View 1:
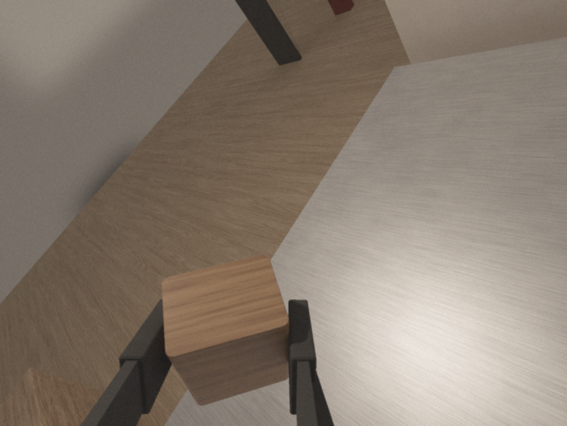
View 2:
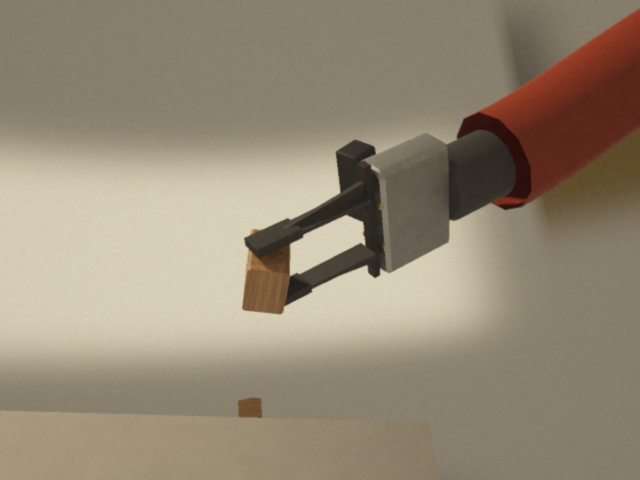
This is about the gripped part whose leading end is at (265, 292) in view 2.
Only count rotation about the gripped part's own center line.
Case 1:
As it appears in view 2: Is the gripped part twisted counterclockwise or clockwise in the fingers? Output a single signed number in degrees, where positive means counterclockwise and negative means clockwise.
-16

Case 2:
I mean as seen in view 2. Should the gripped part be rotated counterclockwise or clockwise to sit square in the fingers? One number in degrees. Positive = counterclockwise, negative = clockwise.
16

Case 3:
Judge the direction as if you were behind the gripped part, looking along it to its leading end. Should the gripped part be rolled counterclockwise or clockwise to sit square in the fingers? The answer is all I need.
Clockwise

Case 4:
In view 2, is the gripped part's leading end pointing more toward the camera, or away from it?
Toward
